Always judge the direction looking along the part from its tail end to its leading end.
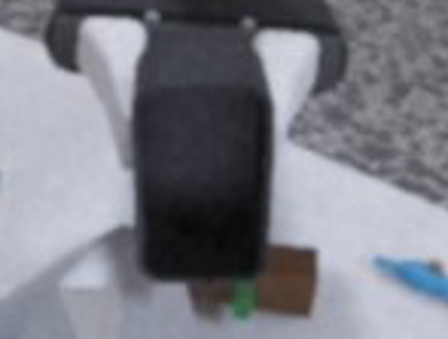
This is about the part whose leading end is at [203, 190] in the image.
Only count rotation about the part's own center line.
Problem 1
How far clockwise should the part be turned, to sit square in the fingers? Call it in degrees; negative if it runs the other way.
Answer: -5
